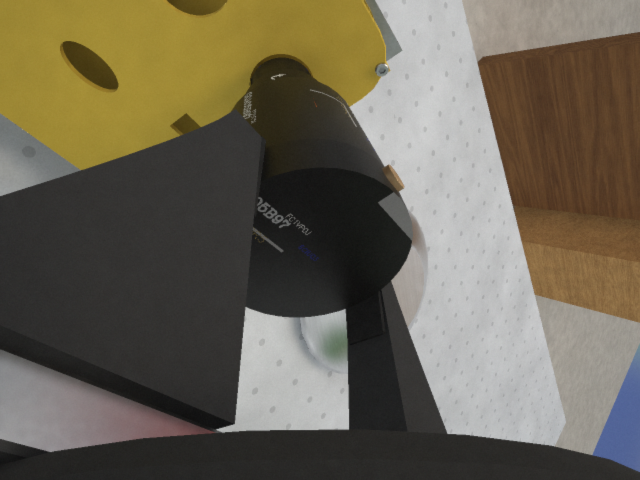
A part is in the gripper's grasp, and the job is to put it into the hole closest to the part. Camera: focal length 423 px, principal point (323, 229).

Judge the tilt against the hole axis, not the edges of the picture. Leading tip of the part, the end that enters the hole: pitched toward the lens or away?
Away
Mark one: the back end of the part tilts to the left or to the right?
right
